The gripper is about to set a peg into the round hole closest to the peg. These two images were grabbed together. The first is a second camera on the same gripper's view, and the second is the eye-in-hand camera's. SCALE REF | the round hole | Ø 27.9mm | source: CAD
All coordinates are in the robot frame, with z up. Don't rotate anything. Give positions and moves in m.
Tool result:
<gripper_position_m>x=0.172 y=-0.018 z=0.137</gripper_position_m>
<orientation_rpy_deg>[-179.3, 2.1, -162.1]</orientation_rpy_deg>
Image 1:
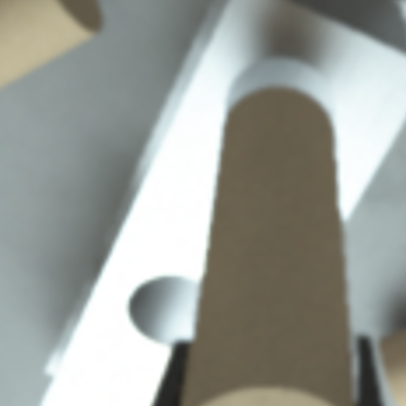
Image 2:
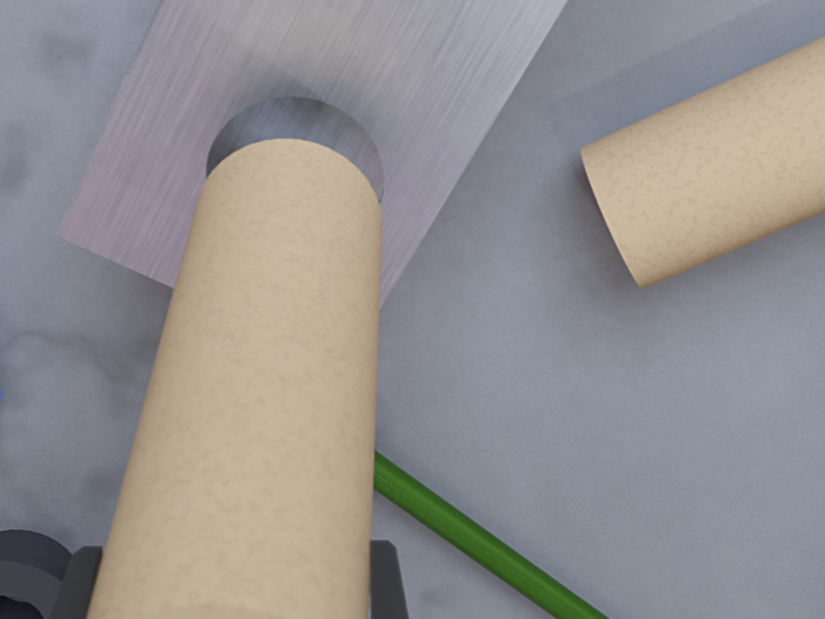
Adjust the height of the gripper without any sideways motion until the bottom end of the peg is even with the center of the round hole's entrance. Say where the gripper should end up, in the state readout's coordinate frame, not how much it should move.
x=0.172 y=-0.018 z=0.122
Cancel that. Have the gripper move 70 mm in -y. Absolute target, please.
x=0.172 y=-0.088 z=0.137
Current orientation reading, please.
[-179.3, 2.1, -162.1]
